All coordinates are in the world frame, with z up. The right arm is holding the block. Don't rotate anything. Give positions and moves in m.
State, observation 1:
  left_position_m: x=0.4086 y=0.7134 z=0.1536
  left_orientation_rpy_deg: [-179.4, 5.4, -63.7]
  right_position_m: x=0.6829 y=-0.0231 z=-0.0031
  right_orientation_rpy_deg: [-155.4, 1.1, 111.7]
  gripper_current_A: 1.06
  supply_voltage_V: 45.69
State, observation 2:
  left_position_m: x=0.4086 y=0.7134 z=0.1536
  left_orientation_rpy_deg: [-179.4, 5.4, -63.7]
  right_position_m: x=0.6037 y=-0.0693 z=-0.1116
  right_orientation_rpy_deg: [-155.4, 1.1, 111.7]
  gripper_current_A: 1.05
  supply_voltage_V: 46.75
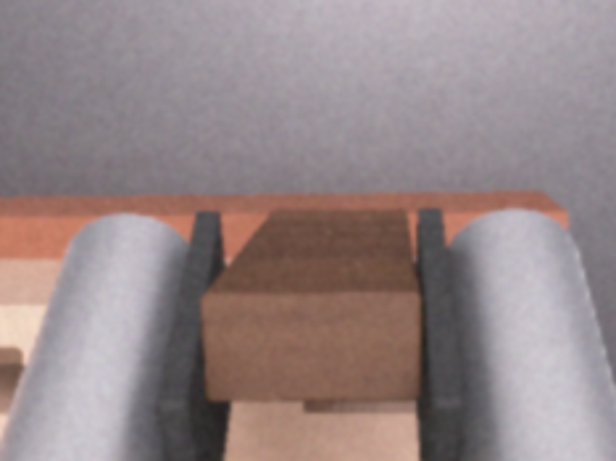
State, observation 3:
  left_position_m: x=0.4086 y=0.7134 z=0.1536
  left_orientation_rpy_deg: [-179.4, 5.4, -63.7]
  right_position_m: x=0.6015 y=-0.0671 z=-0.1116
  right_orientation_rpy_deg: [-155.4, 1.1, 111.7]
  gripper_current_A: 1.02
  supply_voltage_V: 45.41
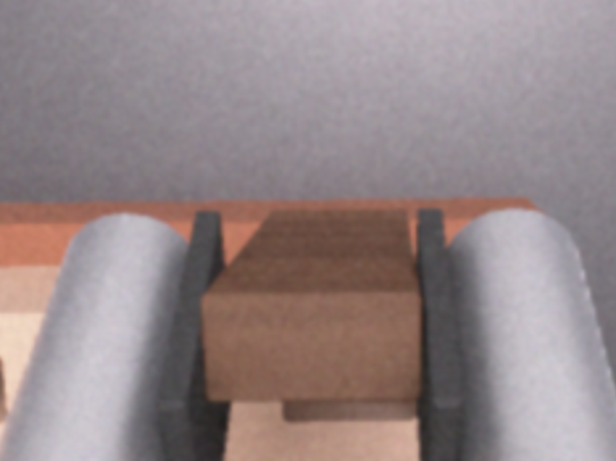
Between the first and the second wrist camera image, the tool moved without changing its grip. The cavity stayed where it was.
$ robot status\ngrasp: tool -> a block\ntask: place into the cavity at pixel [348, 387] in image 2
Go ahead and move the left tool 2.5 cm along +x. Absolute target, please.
x=0.4336 y=0.7134 z=0.1536
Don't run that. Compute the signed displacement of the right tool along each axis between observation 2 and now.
x=-0.0022 y=0.0022 z=0.0000
